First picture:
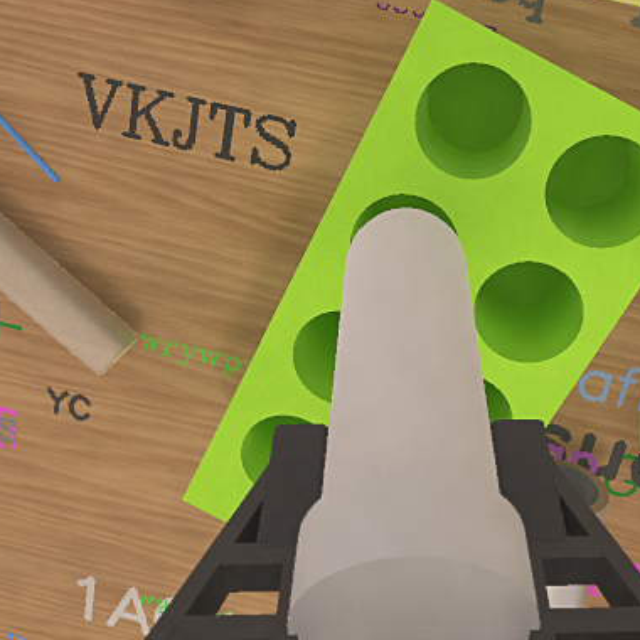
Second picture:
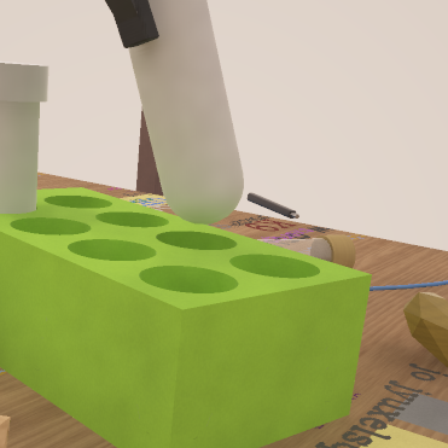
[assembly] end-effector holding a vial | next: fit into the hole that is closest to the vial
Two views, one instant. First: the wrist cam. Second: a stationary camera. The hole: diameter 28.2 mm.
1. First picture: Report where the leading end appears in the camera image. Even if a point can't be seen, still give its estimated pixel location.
(405,236)
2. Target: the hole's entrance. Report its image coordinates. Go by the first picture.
(404,247)
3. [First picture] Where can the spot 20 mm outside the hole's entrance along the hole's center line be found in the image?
(394,272)
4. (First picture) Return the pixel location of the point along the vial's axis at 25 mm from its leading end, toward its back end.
(406,299)
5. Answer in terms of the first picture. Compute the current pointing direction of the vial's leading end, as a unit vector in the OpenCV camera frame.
[-0.01, -0.54, 0.84]
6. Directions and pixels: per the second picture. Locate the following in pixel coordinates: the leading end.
(211,221)
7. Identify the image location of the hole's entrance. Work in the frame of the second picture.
(196,240)
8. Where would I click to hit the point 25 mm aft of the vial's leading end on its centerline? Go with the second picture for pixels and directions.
(195,149)
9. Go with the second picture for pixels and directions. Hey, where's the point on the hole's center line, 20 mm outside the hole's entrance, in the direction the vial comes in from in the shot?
(201,182)
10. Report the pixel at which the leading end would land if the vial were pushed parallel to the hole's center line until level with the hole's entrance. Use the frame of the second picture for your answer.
(209,243)
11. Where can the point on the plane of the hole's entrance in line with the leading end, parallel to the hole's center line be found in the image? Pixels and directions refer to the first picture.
(408,228)
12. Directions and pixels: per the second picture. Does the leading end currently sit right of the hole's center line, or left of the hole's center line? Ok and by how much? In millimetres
5 mm right
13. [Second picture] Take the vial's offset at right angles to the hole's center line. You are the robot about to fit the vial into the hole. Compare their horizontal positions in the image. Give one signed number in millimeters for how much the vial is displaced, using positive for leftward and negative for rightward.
-5 mm
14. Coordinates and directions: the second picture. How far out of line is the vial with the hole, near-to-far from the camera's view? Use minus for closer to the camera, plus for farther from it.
-3 mm
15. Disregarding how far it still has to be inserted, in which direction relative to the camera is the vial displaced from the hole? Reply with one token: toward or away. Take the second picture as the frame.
toward
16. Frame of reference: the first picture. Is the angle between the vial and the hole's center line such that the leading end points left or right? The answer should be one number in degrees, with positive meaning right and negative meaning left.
-11.8
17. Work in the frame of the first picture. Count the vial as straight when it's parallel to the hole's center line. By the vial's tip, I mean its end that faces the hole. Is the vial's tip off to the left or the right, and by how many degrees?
The left, 11.8°
